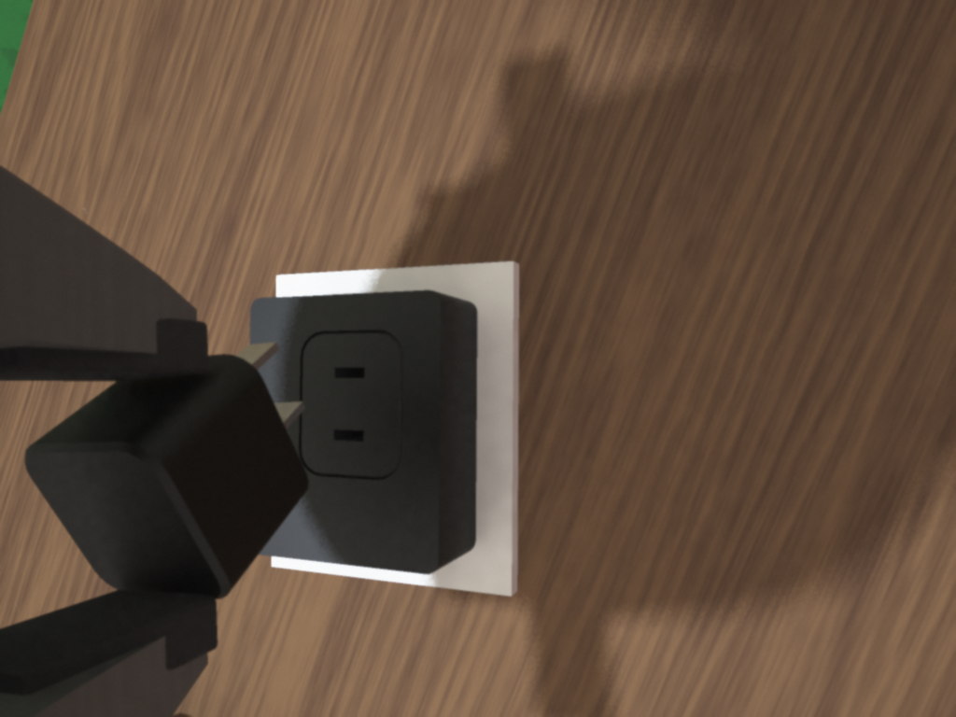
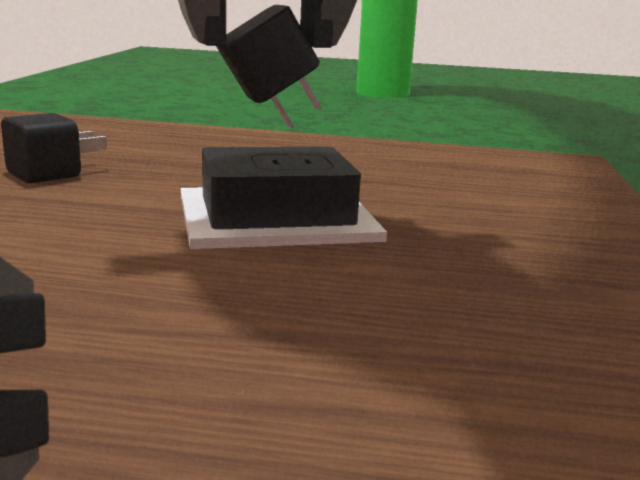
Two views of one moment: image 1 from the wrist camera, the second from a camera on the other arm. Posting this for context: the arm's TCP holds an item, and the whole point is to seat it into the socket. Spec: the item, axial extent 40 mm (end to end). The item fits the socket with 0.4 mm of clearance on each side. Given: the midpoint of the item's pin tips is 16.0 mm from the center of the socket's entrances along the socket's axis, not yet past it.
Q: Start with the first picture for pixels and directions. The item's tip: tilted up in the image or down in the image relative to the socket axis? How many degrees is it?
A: Up, 32.6°
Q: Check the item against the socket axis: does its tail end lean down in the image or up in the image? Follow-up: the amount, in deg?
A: Down, 32.6°
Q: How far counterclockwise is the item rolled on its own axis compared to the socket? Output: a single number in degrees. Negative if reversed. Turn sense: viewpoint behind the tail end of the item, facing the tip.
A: 3.9
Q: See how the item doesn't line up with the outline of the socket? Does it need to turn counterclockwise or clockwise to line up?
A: clockwise
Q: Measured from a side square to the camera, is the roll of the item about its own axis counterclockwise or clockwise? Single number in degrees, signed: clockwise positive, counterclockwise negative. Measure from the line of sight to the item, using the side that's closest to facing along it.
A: 31.2
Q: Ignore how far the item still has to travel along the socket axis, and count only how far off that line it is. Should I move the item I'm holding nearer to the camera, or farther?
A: I should move it nearer.
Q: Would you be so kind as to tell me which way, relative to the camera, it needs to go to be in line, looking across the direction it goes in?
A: Toward the camera
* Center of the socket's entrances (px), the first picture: [349, 404]
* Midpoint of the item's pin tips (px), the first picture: [278, 375]
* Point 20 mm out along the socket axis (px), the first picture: [288, 406]
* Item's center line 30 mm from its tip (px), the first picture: [171, 481]
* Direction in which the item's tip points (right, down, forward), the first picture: [0.31, -0.51, 0.81]
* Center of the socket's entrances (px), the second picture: [291, 161]
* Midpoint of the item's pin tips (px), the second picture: [304, 117]
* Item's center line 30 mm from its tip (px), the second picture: [264, 48]
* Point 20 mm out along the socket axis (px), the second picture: [293, 109]
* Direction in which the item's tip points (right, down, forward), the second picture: [0.48, 0.77, 0.42]
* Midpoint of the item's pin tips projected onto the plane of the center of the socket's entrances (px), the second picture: [303, 158]
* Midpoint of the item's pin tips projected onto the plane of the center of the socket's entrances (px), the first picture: [327, 376]
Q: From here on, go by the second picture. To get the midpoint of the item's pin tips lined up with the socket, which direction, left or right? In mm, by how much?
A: Left, 4.3 mm
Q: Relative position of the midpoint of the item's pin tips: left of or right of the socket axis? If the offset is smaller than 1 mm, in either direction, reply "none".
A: Right
